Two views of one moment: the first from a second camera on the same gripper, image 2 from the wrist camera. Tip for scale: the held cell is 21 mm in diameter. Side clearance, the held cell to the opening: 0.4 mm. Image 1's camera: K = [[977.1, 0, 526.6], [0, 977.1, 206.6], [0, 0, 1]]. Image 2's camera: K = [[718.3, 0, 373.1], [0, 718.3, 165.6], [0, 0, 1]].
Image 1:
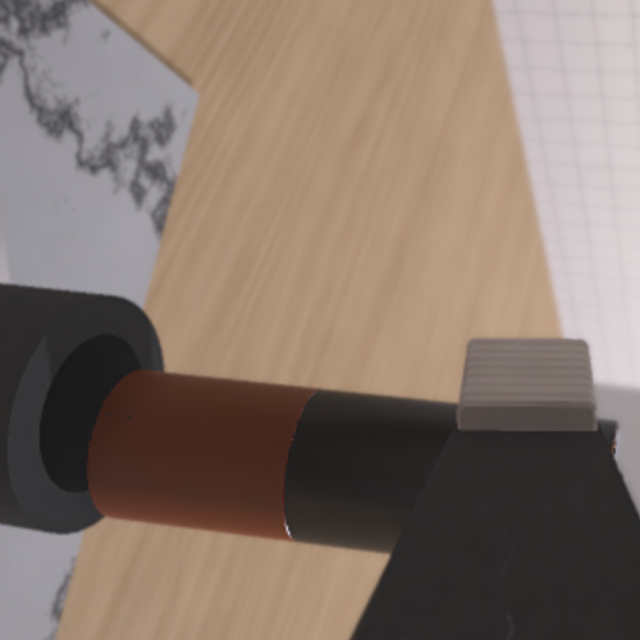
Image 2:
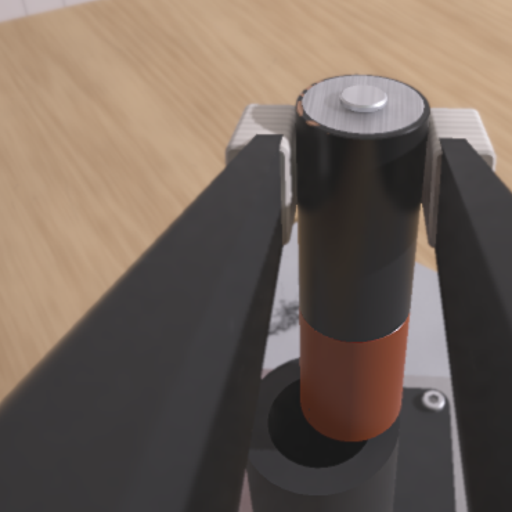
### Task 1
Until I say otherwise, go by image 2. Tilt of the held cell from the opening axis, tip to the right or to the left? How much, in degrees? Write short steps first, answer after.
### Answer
Tip at (351, 399)
50 mm back along its center line: (359, 206)
If it were straight, that would be at (353, 220)
The difference has a component of 6.3 px to the right
At about 5.93 px/mm, that's 6.3 / 5.93 = 1.1 mm
Its rear end leans asin(1.1 / 50) = 1° that way, so its tip points to the left
Final answer: 1 degree left

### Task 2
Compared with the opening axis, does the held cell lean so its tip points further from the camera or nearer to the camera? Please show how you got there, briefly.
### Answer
If it were straight, the held cell would be seen about 35° from end-on
It's seen about 39° from end-on
Its rear end leans 39 - 35 = 4° further from the camera, so its tip points nearer to the camera
Final answer: nearer

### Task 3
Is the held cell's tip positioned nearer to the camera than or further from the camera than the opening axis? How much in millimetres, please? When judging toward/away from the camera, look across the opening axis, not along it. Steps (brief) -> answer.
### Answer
Image 2: tip at (351, 399), opening at (320, 418)
Image 1: tip at (128, 442), opening at (95, 412)
Let g be the gap along the axis, d the offset away from image 2's camera, and s the offset to the right in image 2
s ≈ 6.3 mm
In image 2 it looks 3.5 mm out along the axis: 0.55 g + 0.84 d - 0.03 s = 3.5
In image 1 it looks 5.4 mm out along the axis: 0.82 g + 0.47 d + 0.33 s = 5.4
Solving: g = 2.5 mm, d = 2.8 mm
Final answer: 2.8 mm further
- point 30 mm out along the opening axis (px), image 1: (291, 440)
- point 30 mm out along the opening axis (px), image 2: (318, 322)
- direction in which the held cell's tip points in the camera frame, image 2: [-0.04, 0.84, 0.55]
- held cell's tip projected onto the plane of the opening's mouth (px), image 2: (350, 405)
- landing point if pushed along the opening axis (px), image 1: (114, 440)
